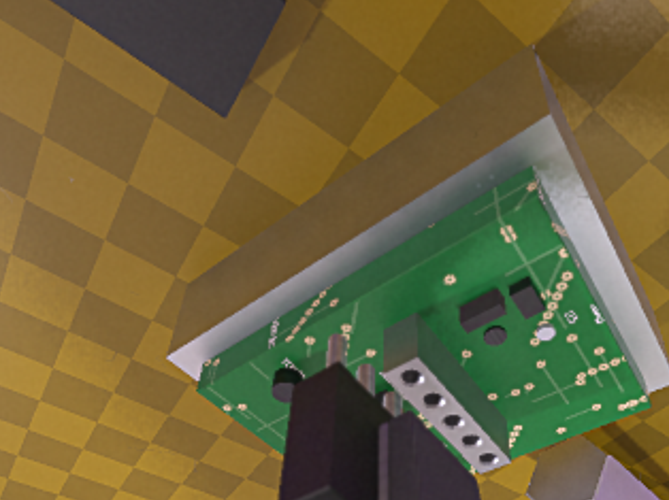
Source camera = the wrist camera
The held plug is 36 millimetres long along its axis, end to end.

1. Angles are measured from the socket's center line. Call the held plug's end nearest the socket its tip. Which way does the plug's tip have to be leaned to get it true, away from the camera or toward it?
Toward

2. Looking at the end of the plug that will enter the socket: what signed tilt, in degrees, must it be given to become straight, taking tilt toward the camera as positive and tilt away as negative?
3°

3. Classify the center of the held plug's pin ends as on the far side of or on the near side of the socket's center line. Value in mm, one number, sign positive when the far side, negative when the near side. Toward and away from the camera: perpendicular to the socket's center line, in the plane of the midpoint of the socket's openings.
-18.4

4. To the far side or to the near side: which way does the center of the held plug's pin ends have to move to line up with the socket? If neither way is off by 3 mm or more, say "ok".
Far side

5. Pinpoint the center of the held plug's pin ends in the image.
(392, 397)

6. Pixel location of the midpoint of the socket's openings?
(452, 422)

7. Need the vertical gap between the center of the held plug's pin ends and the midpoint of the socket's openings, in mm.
9.4

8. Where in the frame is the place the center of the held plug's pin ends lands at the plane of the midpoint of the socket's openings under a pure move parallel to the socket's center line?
(392, 361)
